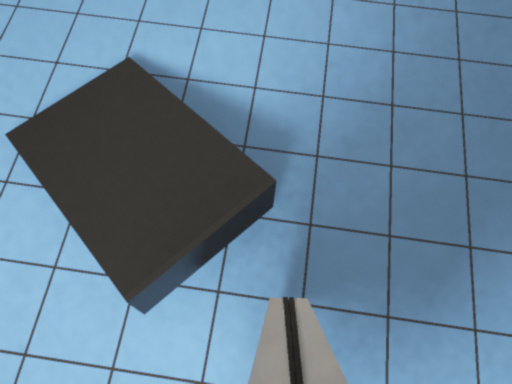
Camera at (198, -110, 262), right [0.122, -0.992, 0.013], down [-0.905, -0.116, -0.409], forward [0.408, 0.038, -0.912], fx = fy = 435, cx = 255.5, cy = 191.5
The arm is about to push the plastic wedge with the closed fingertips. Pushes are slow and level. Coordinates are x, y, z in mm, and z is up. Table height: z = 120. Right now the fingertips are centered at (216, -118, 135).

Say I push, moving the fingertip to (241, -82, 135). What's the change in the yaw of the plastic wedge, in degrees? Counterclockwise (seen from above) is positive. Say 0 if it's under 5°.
0
